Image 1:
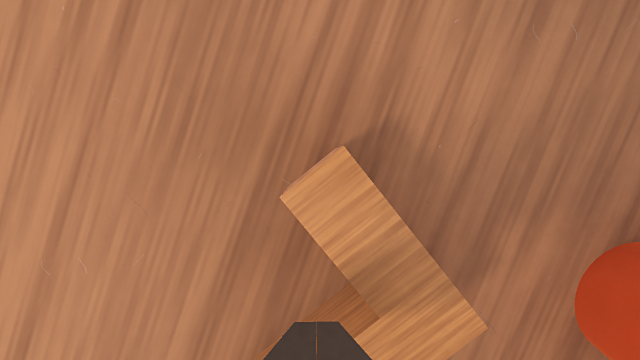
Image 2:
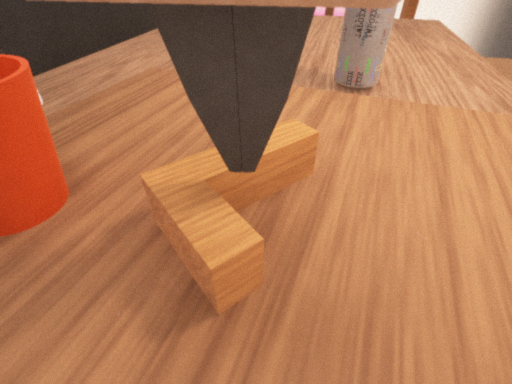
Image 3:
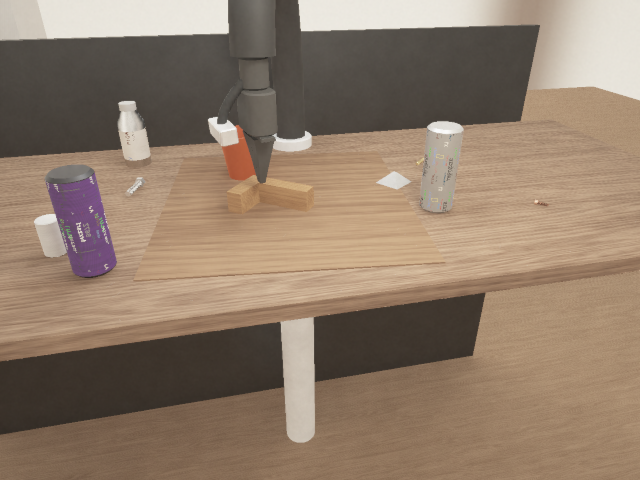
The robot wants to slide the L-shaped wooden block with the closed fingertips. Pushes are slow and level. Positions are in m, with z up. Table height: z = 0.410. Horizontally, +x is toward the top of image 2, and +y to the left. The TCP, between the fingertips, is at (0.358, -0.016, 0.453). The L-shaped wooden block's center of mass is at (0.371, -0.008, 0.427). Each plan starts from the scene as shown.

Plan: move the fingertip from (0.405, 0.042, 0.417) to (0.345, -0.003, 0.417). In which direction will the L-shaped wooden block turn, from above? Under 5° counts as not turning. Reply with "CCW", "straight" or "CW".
CCW

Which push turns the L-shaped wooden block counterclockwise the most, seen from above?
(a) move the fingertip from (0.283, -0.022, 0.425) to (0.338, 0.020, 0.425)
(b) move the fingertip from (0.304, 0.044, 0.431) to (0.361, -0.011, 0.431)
(b)

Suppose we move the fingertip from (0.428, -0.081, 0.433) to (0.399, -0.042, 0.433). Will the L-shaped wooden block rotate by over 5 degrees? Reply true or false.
false

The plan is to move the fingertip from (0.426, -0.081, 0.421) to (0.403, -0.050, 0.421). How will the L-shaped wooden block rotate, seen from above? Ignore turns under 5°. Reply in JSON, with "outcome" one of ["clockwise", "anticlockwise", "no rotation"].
{"outcome": "no rotation"}

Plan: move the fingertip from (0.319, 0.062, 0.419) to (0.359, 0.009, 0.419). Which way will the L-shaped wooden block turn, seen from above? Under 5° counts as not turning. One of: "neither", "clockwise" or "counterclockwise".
neither

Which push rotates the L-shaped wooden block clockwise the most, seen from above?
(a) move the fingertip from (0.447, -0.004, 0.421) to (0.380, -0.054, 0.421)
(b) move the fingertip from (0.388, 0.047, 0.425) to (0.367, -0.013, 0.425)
(a)

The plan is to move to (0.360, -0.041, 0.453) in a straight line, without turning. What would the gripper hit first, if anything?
Nothing

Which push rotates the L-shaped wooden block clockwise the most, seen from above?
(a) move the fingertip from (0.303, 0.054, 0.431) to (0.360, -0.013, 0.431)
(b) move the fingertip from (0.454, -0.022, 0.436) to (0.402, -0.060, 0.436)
(b)
